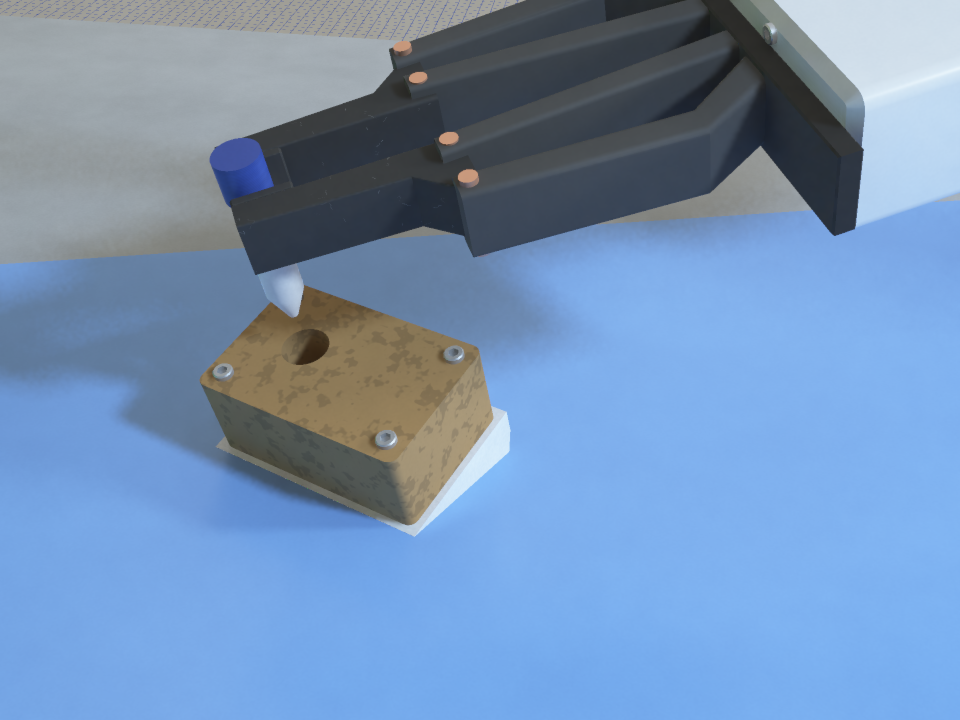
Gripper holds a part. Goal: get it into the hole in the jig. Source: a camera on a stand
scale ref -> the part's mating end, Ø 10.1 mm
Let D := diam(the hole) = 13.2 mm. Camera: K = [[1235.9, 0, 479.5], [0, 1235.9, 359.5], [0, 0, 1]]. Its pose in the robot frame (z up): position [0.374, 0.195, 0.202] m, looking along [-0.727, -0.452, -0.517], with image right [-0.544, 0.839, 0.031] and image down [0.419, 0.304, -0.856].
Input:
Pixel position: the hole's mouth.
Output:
(305, 346)

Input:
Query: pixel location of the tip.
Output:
(293, 313)

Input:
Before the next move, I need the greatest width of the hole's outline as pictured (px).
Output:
50 px

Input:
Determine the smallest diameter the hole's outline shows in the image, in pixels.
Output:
34 px

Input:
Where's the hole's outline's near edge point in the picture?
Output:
(311, 362)

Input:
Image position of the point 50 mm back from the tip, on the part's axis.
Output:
(238, 164)

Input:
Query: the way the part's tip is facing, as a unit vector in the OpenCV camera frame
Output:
[0.14, 0.67, 0.73]

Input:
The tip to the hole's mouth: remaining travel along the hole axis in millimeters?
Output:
11.1 mm

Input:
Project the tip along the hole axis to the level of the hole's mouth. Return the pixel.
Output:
(304, 343)

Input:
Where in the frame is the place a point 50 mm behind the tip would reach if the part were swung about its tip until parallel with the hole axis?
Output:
(238, 162)

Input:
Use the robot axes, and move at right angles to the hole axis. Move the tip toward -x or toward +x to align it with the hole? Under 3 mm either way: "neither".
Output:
neither

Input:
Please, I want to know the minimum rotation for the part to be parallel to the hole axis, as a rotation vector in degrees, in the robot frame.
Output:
[0, 0, 0]

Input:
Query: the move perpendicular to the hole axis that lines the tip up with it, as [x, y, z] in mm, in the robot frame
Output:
[0.9, 1.1, -0.3]

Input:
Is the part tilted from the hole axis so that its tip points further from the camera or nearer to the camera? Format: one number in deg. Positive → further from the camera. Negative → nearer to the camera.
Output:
0.6

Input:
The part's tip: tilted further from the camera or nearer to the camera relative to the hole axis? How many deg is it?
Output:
Further, 0.6 degrees

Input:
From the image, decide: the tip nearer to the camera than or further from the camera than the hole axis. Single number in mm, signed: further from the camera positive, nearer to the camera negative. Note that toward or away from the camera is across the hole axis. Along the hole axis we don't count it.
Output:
1.5

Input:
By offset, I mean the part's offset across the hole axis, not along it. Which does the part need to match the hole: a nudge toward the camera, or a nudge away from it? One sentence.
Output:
It needs a nudge toward the camera.

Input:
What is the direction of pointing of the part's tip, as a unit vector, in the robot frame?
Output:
[-0.33, -0.01, -0.94]
